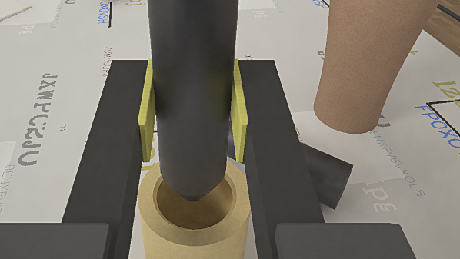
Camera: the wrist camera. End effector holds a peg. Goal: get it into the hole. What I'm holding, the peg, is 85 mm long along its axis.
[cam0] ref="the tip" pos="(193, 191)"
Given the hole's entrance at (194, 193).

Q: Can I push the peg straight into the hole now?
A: Yes. It's lined up and straight, so guide it straight in.
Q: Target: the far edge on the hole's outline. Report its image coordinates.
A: (194, 163)
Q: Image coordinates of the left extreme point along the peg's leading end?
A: (181, 191)
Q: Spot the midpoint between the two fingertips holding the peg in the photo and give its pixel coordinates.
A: (193, 77)
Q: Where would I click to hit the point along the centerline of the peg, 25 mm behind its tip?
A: (193, 140)
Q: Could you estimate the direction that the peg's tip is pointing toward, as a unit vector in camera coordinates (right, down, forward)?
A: [0.00, 0.81, 0.59]
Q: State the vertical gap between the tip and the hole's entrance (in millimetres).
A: 1.1
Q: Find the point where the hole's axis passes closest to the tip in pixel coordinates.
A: (194, 191)
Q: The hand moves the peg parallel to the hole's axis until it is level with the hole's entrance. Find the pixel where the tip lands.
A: (193, 193)
